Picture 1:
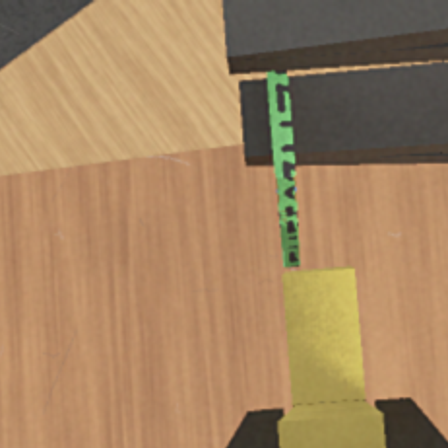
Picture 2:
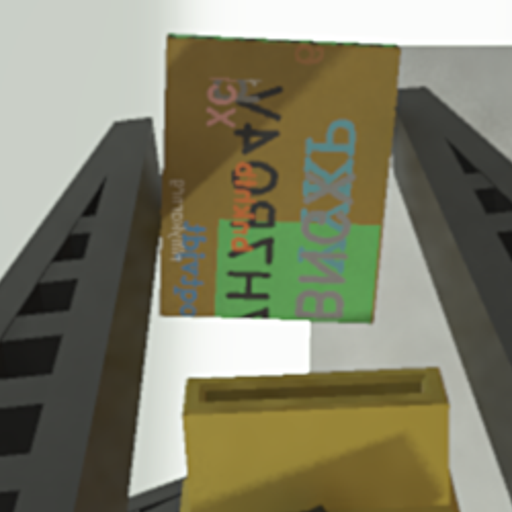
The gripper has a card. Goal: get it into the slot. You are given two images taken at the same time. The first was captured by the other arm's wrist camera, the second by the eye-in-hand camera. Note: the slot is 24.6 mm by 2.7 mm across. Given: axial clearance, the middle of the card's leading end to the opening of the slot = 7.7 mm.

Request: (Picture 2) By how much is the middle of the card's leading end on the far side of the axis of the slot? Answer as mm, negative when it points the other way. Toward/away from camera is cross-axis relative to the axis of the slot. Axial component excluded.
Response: +2.9
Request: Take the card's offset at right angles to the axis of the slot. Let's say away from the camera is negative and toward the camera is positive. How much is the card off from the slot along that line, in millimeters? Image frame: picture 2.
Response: -2.9 mm
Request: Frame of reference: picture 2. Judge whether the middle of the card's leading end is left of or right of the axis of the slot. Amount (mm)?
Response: Left, 4.9 mm
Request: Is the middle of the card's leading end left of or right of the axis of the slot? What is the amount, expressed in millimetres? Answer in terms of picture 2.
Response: Left, 4.9 mm
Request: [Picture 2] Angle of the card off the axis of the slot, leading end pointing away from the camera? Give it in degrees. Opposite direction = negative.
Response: 0
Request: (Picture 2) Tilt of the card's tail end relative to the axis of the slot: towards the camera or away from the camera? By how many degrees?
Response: 0°
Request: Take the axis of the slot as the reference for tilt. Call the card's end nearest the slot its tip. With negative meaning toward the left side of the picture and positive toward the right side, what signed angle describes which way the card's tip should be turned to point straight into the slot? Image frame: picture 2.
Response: +6°
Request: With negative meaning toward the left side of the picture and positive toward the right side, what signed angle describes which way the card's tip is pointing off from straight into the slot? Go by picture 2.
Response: -6°
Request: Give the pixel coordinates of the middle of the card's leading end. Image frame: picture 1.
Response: [289, 226]
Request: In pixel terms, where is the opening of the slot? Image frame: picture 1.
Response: [320, 303]
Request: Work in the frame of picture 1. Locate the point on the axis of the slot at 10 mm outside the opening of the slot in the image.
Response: [314, 218]
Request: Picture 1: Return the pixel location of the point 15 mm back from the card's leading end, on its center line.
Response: [278, 104]
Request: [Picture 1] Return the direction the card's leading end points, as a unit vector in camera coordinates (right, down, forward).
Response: [0.08, 0.98, -0.20]
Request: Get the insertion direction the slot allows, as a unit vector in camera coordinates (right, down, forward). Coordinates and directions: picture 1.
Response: [0.08, 0.99, -0.09]
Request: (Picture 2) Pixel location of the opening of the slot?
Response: [313, 387]
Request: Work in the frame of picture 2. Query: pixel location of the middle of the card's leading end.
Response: [266, 316]
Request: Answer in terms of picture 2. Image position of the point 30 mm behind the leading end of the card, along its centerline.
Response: [282, 59]
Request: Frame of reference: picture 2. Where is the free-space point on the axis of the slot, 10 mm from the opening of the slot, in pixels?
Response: [310, 309]
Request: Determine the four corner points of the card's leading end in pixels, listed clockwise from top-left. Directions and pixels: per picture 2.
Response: [159, 308], [371, 315], [373, 325], [158, 317]
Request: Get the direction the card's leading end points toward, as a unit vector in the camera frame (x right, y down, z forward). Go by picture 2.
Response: [-0.05, 0.94, 0.35]
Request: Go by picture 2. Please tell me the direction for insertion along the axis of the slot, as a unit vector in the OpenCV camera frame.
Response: [0.05, 0.93, 0.35]
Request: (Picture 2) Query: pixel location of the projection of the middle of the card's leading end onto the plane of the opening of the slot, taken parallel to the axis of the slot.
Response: [269, 376]
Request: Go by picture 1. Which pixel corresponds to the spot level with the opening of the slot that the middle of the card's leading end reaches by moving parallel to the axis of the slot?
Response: [294, 294]
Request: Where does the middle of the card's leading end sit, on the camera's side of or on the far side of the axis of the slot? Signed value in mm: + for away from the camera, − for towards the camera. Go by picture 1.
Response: -4.9
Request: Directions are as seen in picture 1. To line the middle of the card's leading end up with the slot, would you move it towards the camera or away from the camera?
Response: Away
